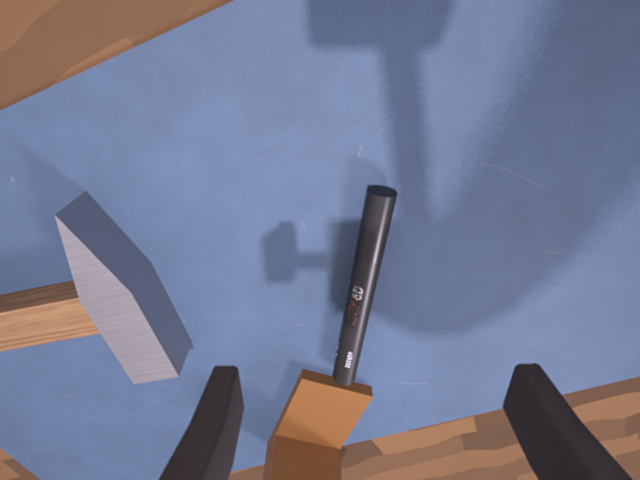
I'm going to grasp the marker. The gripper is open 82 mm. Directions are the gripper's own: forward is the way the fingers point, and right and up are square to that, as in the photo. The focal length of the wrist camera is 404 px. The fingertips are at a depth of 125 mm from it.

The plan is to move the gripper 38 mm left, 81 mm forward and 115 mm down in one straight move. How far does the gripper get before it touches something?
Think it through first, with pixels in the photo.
Path of the gripper's tip: (374, 388) to (289, 408)
Height above the table: 120 mm to 39 mm
Nothing is in the way.
Answer: All the way

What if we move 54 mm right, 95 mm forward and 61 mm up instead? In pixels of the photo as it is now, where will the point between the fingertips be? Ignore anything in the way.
(479, 113)

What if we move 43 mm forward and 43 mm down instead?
(358, 376)

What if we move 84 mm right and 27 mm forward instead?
(595, 325)
